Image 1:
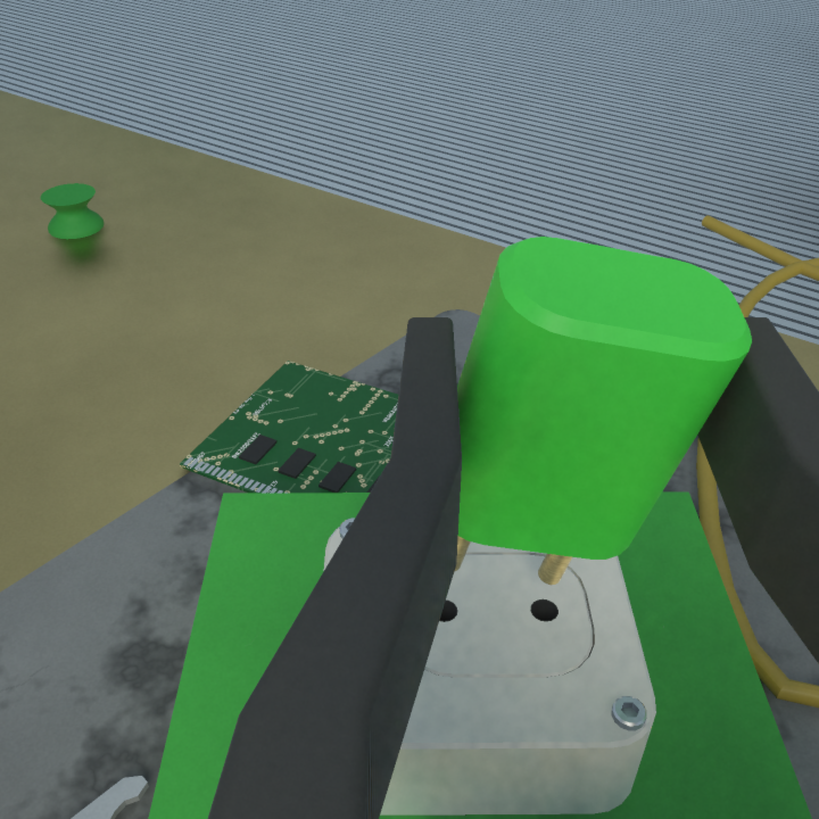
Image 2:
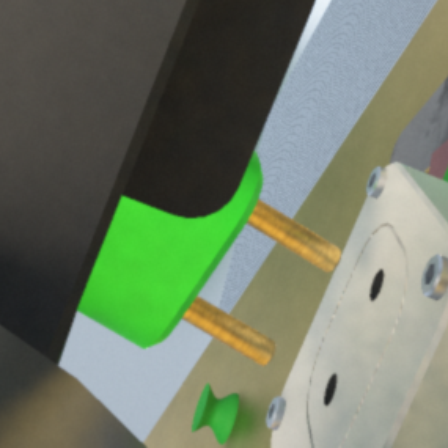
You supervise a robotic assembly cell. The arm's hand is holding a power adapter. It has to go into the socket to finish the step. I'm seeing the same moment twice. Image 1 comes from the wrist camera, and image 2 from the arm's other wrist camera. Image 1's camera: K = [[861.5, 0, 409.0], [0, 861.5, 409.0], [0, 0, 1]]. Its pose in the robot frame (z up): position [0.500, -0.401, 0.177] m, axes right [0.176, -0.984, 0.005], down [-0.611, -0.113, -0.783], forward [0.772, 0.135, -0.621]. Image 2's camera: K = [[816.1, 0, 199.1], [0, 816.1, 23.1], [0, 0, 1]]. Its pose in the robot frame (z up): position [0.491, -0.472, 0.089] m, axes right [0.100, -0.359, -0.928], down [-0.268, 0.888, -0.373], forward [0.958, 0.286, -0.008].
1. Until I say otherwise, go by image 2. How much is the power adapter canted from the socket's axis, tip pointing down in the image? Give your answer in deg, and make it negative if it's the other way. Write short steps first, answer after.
Tip at (302, 308)
30 mm back along its center line: (146, 215)
If it were straight, that would be at (131, 240)
The difference has a component of 28.3 px up in the image
At about 6.43 px/mm, that's 28.3 / 6.43 = 4.4 mm
Its rear end leans asin(4.4 / 30) = 8° that way, so its tip points down in the image
=> 8
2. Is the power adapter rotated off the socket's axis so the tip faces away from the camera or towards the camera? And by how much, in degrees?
Away, 9°
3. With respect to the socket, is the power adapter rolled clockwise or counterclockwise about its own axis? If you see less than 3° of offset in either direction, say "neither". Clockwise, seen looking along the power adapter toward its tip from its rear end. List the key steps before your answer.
Across its tip, its midline runs from (263, 364) to (342, 251)
Matched to the socket, that would run from (263, 364) to (342, 250)
So it's rolled about 0°
=> neither
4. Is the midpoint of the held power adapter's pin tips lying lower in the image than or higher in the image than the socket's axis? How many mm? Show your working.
Tip at (302, 308), socket at (353, 337)
Gap along the axis ≈ 8.8 mm
Pushed straight in, it lands at (352, 328)
Its miss has a component of 8.3 px up in the image
Scale that way ≈ 6.45 px/mm
Offset = 8.3 / 6.45 = 1.3 mm
=> Higher, 1.3 mm
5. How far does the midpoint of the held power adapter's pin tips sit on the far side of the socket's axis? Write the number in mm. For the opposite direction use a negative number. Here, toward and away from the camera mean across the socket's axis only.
1.9
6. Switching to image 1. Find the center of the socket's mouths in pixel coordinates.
(494, 610)
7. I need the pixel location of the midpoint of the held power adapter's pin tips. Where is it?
(498, 570)
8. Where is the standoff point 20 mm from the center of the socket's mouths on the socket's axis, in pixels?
(501, 537)
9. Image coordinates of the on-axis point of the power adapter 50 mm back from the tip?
(591, 368)
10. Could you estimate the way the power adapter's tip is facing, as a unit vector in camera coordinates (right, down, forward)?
[-0.20, 0.71, 0.67]
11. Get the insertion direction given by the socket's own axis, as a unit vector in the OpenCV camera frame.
[-0.01, 0.78, 0.62]
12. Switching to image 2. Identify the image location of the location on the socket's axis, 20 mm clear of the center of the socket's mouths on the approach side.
(237, 291)
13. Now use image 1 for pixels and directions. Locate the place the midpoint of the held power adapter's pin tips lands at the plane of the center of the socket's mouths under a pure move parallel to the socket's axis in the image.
(495, 601)
